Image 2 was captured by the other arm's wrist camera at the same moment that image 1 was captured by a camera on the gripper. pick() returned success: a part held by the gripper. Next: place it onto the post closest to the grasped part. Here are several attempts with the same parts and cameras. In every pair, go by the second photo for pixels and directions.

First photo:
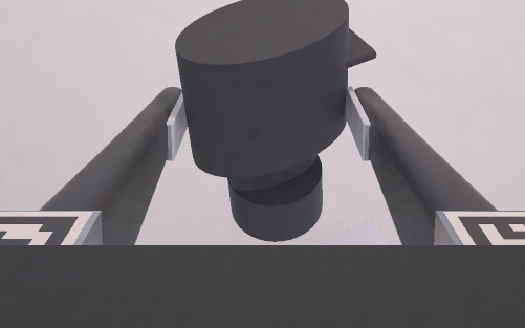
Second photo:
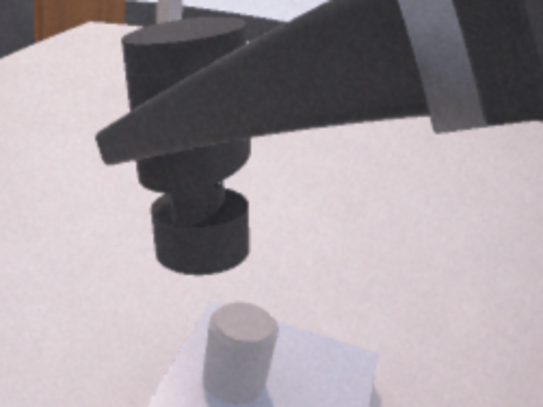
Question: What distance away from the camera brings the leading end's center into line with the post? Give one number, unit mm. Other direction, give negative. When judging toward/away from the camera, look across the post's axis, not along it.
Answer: 3.7
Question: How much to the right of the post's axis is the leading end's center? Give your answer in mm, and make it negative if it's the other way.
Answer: -17.2

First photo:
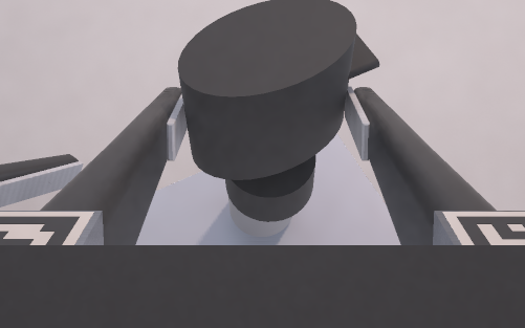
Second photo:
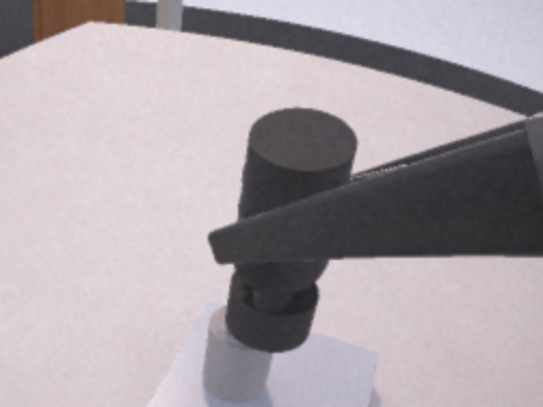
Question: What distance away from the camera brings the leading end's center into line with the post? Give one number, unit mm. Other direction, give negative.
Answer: 2.0
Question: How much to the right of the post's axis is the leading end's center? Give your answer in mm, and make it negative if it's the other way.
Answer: 7.9

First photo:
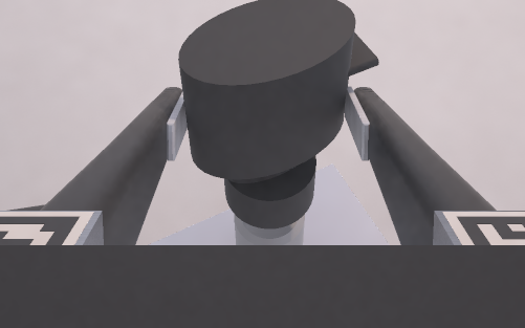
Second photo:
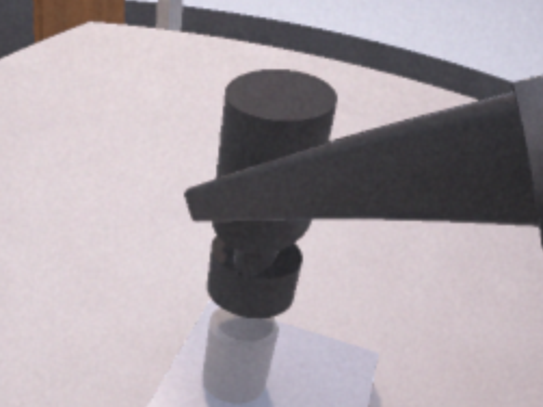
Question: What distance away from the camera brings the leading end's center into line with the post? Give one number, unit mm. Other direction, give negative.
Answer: 0.0
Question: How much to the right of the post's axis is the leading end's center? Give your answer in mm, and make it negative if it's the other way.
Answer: 0.0

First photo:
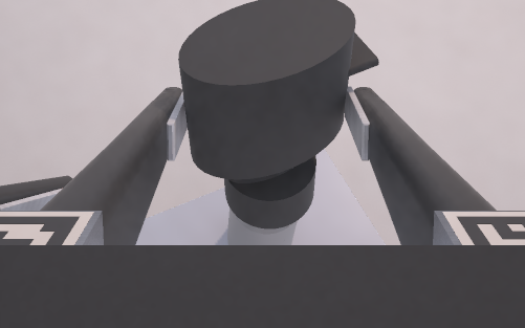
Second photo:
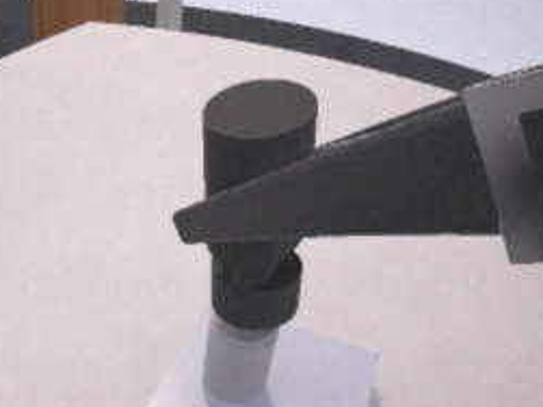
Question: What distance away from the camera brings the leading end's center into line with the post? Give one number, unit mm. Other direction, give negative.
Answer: 1.2
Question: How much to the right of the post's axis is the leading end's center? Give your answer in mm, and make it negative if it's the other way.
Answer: 2.2
